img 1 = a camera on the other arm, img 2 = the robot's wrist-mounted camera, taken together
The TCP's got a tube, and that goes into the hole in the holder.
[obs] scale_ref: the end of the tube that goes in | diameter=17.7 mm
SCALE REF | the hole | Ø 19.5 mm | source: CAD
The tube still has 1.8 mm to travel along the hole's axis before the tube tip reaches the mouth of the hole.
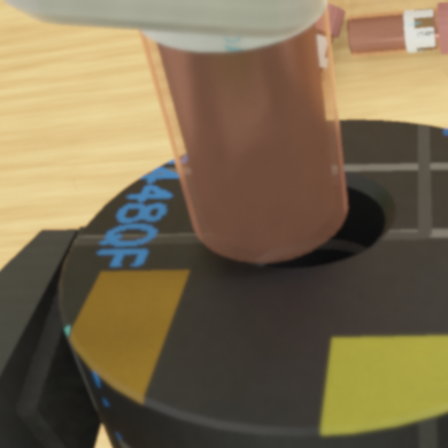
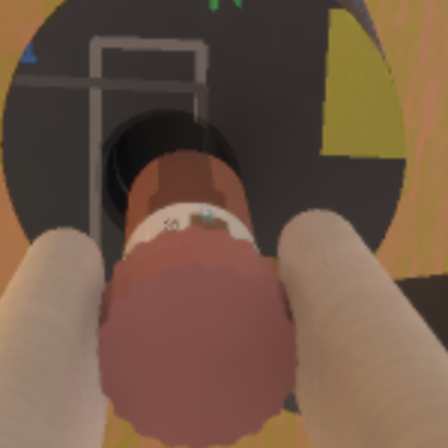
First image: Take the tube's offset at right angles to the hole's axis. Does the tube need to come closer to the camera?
No.
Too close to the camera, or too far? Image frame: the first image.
Too close.
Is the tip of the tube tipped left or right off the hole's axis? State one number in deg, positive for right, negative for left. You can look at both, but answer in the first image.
1
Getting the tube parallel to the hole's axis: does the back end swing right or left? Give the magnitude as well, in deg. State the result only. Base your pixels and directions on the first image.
Right, 1°
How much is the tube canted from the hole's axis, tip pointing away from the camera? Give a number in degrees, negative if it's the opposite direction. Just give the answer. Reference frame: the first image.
7
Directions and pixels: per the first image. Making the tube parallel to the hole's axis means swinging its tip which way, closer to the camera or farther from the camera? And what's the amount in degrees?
Closer, 7°
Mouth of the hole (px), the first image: (304, 214)
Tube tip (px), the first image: (271, 216)
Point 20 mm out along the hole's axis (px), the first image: (283, 52)
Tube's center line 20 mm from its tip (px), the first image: (242, 58)
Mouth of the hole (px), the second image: (167, 180)
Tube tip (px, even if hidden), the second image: (187, 205)
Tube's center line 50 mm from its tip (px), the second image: (197, 351)
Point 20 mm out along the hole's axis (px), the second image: (150, 224)
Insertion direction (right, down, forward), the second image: [0.13, -0.30, 0.95]
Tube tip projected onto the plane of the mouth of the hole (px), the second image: (188, 201)
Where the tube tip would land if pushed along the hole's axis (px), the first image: (274, 229)
